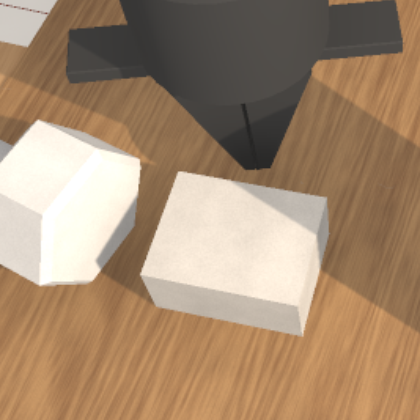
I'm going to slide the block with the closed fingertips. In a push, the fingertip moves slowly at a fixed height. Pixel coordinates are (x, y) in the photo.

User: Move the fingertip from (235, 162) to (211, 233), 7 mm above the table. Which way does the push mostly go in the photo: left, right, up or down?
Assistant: down

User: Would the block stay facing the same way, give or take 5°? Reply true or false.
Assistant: false
